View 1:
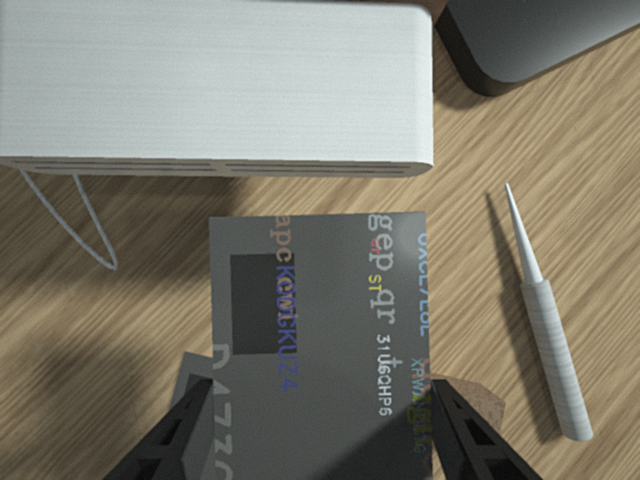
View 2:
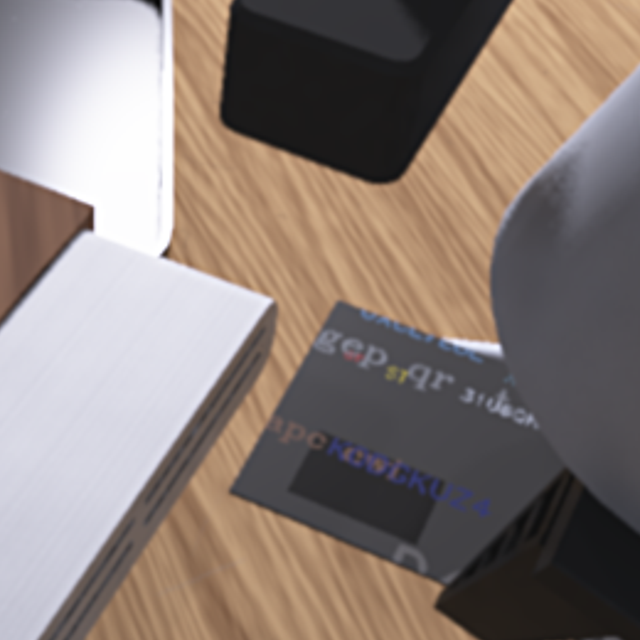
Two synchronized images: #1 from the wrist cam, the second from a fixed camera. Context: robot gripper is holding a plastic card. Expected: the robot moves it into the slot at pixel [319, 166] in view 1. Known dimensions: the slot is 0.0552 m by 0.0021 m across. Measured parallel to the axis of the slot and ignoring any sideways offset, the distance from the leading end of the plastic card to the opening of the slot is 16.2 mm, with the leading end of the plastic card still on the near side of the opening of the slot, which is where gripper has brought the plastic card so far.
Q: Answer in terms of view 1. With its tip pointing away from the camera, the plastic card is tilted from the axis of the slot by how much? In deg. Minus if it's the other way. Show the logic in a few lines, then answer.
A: Tip at [317, 214]
50 mm back along its center line: [322, 414]
If it were straight, that would be at [317, 418]
The difference has a component of 4.0 px away from the camera
At about 1.98 px/mm, that's 4.0 / 1.98 = 2.0 mm
Its tail end leans asin(2.0 / 50) = 2° that way, so its tip points toward the camera
=> -2

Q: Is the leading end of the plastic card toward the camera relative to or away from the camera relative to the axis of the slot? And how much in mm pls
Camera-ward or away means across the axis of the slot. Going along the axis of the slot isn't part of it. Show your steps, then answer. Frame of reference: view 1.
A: View 1: tip at [317, 214], slot at [319, 166]
View 2: tip at [285, 391], slot at [208, 411]
Let g be the gap along the axis, d the offset away from view 1's camera, and s the offset to the right in view 1
s ≈ -0.5 mm
In view 1 it looks 11.8 mm out along the axis: 0.97 g + 0.25 d = 11.8
In view 2 it looks -9.2 mm across the axis (down is positive): 0.62 d - 0.79 s = -9.2
Solving: g = 16.2 mm, d = -15.5 mm
=> Toward, 15.5 mm

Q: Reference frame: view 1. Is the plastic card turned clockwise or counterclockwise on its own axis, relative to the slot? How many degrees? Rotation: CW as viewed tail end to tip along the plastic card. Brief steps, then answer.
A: Across its tip, its midline runs from [215, 217] to [419, 211]
Matched to the slot, that would run from [213, 216] to [417, 211]
So it's rolled about 3° counterclockwise
=> Counterclockwise, 3°
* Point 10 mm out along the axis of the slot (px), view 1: [319, 199]
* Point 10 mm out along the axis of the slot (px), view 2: [252, 429]
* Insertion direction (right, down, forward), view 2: [-0.87, -0.33, 0.38]
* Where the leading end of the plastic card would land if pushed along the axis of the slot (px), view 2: [210, 361]
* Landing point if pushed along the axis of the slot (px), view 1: [317, 150]

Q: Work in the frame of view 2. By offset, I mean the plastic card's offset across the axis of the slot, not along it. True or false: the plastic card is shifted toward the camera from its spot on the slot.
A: True

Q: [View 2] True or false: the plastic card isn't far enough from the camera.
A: True

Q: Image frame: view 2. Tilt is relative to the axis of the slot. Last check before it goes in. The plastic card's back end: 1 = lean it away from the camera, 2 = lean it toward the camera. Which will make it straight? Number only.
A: 2

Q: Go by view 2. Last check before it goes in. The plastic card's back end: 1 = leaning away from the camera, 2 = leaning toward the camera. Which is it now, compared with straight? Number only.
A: 1
